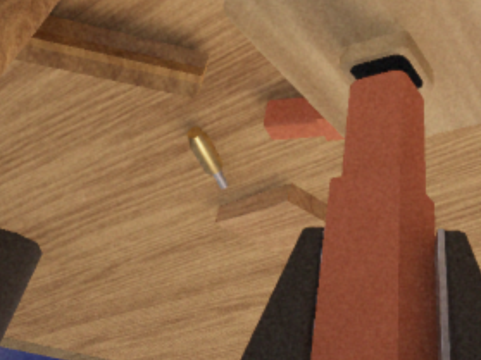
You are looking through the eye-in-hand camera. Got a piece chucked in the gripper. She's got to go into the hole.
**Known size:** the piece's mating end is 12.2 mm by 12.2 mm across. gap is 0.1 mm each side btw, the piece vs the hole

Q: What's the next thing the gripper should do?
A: It's lined up and straight, so push it straight in.
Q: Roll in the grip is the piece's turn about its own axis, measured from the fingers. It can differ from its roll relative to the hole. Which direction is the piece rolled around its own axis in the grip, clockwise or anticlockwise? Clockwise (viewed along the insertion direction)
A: Anticlockwise
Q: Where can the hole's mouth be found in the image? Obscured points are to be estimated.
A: x=387, y=77
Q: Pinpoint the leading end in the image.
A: x=387, y=91
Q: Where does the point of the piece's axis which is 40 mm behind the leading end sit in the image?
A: x=380, y=316
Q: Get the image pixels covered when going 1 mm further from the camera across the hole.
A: 3.0
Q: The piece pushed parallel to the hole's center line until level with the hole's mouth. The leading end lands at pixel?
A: x=387, y=77
